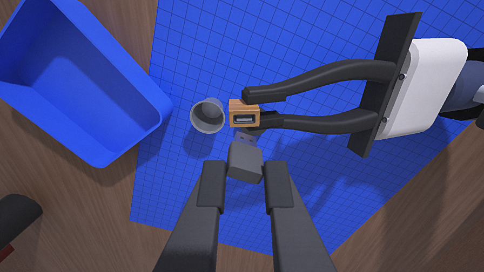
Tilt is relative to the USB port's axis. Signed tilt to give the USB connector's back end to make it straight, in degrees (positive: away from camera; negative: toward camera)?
-4°

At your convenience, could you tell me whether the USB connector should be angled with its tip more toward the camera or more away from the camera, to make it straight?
Away

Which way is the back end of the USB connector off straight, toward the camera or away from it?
Away from the camera, by 4°.

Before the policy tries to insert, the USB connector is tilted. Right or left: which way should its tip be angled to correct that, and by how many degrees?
Left, 4 degrees

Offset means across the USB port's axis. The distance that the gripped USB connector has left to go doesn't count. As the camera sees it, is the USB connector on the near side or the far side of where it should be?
the far side

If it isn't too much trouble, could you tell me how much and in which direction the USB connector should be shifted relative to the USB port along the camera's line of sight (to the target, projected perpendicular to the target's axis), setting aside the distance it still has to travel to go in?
7 mm toward the camera

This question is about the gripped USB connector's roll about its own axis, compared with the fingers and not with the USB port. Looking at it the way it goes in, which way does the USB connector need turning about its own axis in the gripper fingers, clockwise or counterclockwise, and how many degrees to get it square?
21° counterclockwise

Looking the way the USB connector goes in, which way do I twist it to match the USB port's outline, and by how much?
Counterclockwise, 21°
